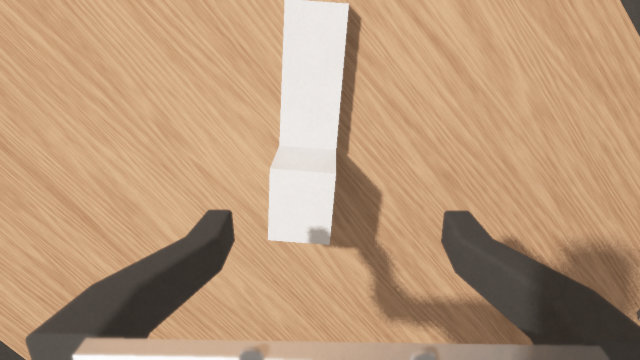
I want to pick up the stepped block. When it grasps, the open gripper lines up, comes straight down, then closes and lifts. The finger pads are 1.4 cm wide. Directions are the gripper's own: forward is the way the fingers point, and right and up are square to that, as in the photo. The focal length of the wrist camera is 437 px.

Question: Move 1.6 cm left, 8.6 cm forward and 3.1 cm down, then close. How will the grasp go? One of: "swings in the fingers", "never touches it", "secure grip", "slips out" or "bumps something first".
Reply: secure grip

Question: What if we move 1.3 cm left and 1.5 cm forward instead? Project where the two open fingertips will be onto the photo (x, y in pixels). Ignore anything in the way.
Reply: (209, 208) and (400, 209)
